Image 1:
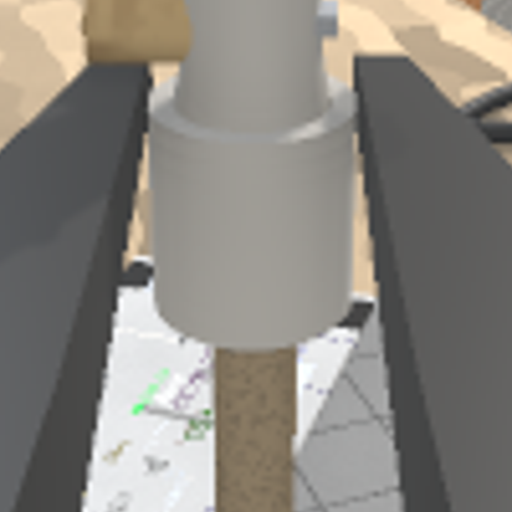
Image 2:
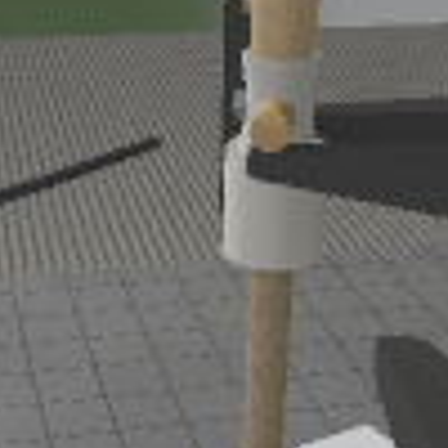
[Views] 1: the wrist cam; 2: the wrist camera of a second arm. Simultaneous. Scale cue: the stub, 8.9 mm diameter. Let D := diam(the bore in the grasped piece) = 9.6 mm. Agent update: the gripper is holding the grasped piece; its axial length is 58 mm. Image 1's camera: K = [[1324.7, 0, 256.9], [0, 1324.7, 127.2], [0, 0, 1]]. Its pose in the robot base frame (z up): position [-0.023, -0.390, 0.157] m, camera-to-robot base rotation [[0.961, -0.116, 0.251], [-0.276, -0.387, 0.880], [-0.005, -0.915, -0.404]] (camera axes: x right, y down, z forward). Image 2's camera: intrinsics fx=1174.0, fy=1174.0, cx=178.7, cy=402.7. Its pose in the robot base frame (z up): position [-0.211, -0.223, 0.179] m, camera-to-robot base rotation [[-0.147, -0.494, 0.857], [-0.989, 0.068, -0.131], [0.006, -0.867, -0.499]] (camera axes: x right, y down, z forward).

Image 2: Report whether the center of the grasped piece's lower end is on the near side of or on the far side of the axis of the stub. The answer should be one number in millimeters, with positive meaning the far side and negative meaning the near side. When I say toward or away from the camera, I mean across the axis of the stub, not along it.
0
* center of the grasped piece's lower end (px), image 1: (252, 297)
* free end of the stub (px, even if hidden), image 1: (254, 325)
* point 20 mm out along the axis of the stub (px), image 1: (252, 151)
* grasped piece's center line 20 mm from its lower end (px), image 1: (252, 120)
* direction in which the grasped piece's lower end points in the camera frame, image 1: [0.00, 0.91, 0.40]
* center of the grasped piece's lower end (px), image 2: (272, 252)
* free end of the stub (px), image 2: (271, 267)
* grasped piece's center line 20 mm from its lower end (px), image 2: (276, 158)
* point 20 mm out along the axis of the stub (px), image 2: (276, 174)
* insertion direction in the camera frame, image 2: [-0.01, 0.87, 0.50]
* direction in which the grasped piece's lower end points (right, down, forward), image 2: [-0.01, 0.87, 0.50]
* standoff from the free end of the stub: 3 mm
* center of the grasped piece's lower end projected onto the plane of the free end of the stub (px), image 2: (271, 267)
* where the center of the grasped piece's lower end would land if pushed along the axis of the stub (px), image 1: (253, 324)
